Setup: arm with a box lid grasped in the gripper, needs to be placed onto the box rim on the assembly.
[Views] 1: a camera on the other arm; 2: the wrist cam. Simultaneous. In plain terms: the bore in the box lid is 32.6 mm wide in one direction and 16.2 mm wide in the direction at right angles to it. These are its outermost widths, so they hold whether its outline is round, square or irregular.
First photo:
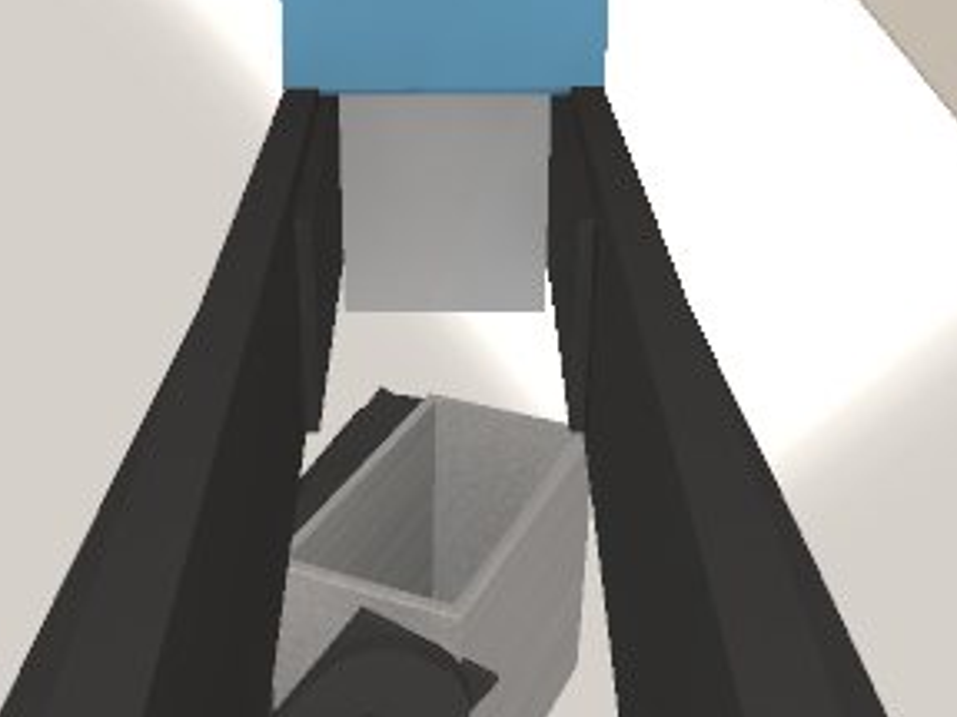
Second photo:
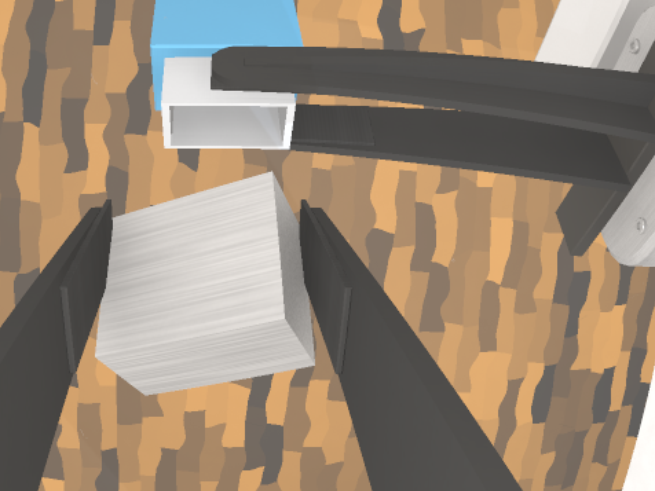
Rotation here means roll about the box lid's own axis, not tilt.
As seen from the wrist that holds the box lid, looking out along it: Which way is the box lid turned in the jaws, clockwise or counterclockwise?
Counterclockwise
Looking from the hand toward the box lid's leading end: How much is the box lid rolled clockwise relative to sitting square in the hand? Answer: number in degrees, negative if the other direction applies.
-24
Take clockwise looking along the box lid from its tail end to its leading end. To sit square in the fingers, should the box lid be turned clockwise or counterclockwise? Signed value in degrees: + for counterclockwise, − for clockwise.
-24
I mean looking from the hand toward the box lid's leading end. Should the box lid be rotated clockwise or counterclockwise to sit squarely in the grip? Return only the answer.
Clockwise
